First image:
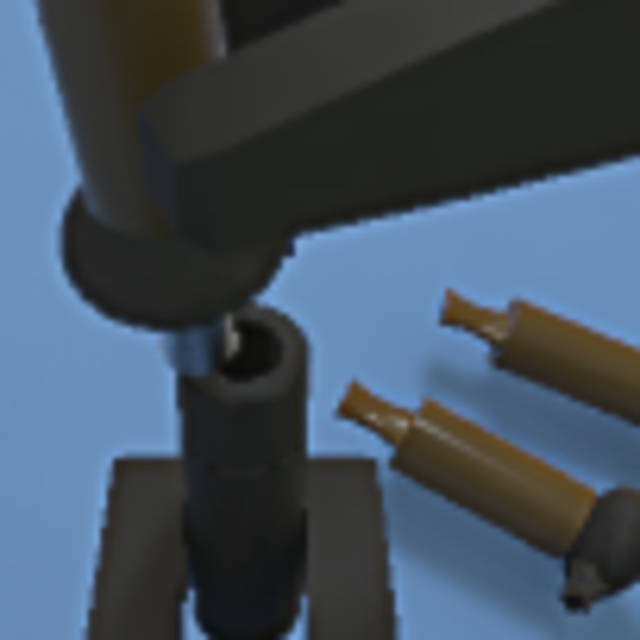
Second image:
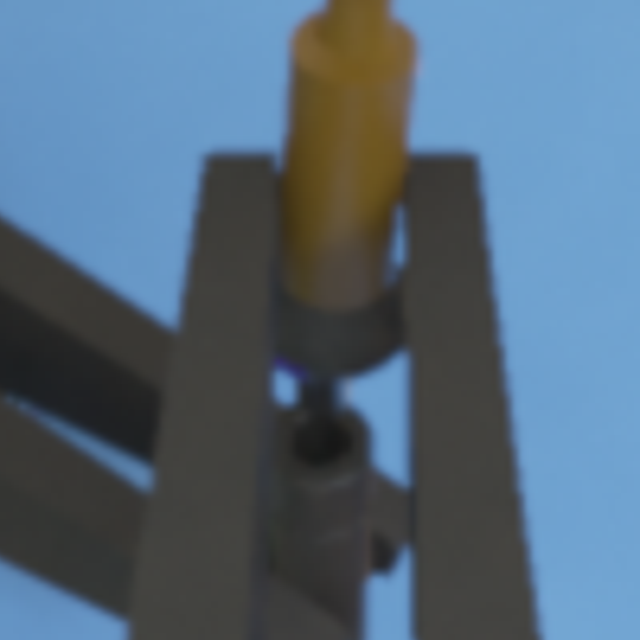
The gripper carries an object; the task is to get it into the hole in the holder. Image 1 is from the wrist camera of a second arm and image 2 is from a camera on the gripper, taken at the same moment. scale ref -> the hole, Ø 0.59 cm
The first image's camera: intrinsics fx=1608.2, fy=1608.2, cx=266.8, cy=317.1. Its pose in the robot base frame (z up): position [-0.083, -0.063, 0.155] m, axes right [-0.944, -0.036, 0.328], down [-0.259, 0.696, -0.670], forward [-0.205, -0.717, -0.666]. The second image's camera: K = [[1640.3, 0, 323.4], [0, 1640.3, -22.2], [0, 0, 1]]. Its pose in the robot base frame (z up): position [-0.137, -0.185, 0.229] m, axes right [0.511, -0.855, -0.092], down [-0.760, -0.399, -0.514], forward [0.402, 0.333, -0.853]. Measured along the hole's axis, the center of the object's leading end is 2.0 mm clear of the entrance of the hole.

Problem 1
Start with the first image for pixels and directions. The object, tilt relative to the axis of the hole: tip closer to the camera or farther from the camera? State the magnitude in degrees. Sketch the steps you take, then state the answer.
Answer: If it were straight, the object would be seen about 40° from end-on
It's seen about 41° from end-on
Its rear end leans 41 - 40 = 1° farther from the camera, so its tip points closer to the camera
=> Closer, 1°
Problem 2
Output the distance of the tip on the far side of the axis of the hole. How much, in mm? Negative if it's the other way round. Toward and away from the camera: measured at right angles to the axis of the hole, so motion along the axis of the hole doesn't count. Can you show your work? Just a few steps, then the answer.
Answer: The first image: tip at (198, 348), hole at (241, 349)
The second image: tip at (322, 395), hole at (320, 438)
Let g be the gap along the axis, d the offset away from the first image's camera, and s the offset to the right in the first image
s ≈ -3.3 mm
In the first image it looks 0.1 mm out along the axis: 0.64 g + 0.77 d + 0.02 s = 0.1
In the second image it looks 4.1 mm out along the axis: 0.56 g - 0.36 d - 0.74 s = 4.1
Solving: g = 2.0 mm, d = -1.5 mm
=> -1.5
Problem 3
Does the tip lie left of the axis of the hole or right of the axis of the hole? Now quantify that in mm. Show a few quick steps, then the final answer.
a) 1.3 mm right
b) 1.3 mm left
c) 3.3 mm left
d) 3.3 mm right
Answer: Tip at (198, 348), hole at (241, 349)
Gap along the axis ≈ 2.0 mm
Pushed straight in, it lands at (199, 365)
Its miss has a component of 42.6 px left
Scale that way ≈ 13.07 px/mm
Offset = 42.6 / 13.07 = 3.3 mm
=> c
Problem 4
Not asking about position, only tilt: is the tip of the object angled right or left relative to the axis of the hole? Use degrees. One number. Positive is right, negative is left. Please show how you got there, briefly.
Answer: Tip at (198, 348)
30 mm back along its center line: (133, 33)
If it were straight, that would be at (183, 35)
The difference has a component of 49.6 px left
At about 16.34 px/mm, that's 49.6 / 16.34 = 3.0 mm
Its rear end leans asin(3.0 / 30) = 6° that way, so its tip points right
=> 6
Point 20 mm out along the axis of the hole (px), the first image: (238, 160)
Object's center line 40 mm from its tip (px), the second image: (352, 75)
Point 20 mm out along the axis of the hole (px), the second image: (321, 307)
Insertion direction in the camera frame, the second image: [0.00, 0.77, 0.64]
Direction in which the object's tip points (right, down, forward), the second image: [-0.06, 0.82, 0.58]
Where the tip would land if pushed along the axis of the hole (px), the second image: (322, 407)
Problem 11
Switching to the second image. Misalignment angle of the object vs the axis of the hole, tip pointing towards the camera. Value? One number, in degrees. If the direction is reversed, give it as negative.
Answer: 5
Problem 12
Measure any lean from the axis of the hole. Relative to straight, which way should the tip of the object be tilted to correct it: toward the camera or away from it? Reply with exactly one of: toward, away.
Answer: away
